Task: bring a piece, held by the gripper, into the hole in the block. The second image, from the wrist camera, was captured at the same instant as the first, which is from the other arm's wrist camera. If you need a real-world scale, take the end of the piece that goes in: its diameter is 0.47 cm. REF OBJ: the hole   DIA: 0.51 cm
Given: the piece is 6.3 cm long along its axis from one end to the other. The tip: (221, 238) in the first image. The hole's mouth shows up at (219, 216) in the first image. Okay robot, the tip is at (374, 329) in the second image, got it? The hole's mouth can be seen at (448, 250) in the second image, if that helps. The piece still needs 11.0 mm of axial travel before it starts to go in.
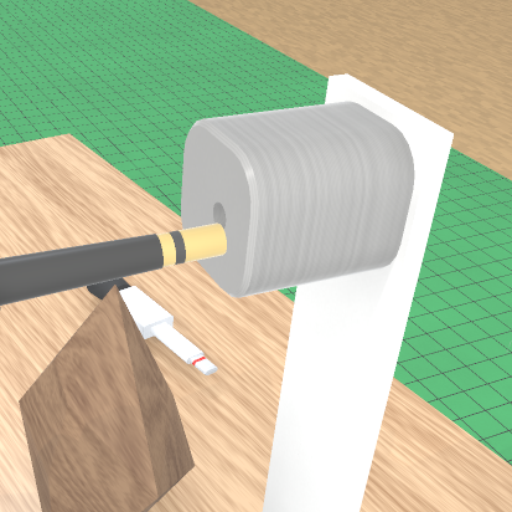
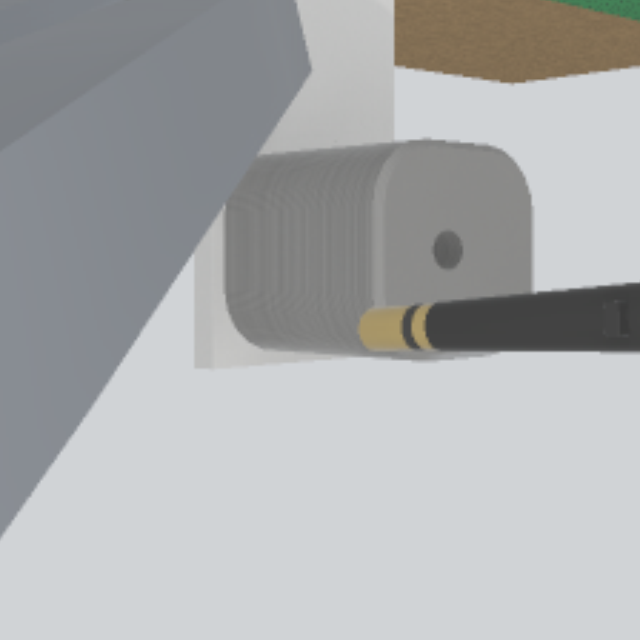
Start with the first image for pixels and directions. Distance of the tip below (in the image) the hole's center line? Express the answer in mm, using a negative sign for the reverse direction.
3.5
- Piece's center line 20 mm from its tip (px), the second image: (519, 322)
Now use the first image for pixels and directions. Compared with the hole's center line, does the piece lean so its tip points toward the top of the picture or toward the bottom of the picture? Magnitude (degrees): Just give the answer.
Up, 1°
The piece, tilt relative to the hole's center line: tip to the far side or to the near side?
Near side
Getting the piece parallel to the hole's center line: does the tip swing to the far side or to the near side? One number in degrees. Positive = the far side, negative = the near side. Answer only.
5
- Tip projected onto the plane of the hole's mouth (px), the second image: (310, 326)
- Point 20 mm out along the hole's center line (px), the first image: (112, 234)
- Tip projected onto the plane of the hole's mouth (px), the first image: (286, 227)
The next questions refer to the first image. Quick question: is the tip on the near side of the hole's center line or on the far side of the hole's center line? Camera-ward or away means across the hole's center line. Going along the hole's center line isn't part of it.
Near side
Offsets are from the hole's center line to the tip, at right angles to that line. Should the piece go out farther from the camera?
Yes
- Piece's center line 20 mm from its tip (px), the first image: (88, 264)
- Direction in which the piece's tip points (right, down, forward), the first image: [0.95, -0.21, 0.25]
